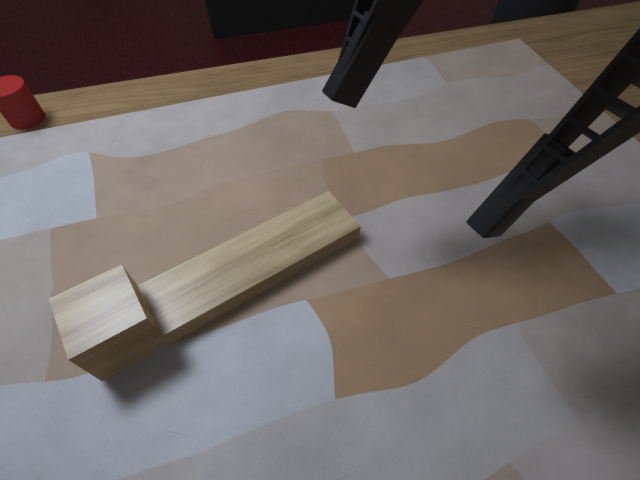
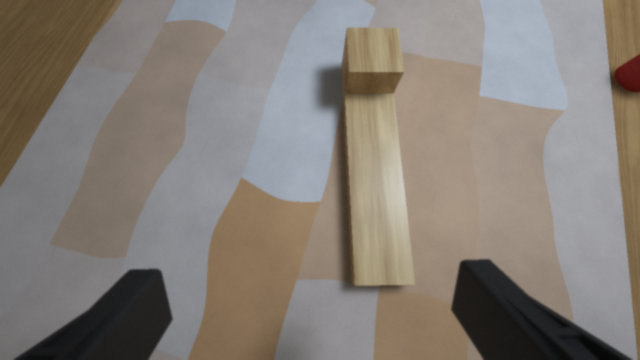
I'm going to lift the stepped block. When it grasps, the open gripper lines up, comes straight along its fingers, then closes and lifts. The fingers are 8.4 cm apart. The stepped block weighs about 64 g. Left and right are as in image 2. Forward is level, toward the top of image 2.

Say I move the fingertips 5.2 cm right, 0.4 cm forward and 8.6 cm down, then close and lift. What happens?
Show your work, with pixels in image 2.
Open fingertips: (329, 269) and (464, 265)
Their height above the table: 1.0 cm
Way in: clear.
The fingers overlap it by 0.7 cm from their tips.
Width at the pads: 3.6 cm
Once gripped, the pads press on it head-on.
Weight: about 64 g
Center of mass: (372, 128)
The pads can hold that.
Answer: It's held firmly, and lifts cleanly.
